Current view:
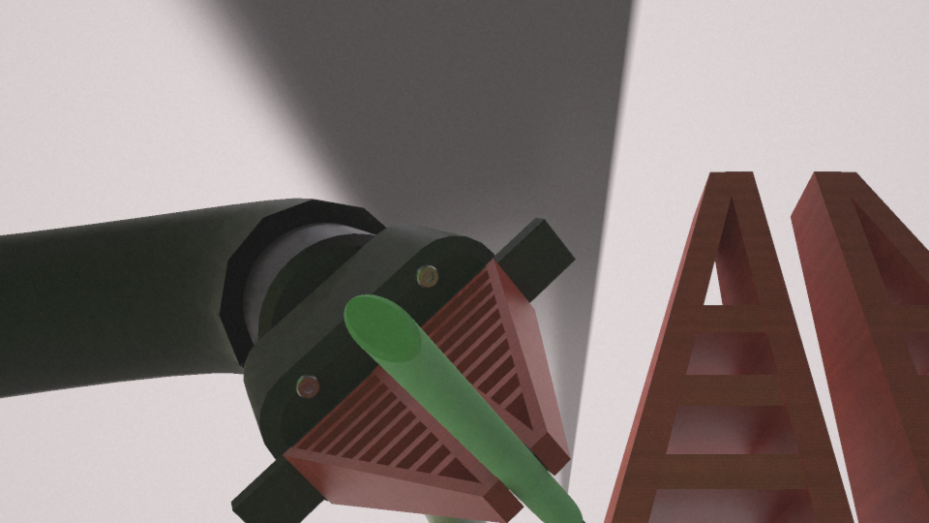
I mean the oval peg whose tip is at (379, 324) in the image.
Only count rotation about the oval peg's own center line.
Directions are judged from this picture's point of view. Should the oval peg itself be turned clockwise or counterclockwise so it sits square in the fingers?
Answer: Clockwise
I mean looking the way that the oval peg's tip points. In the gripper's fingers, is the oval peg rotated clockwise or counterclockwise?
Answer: Clockwise
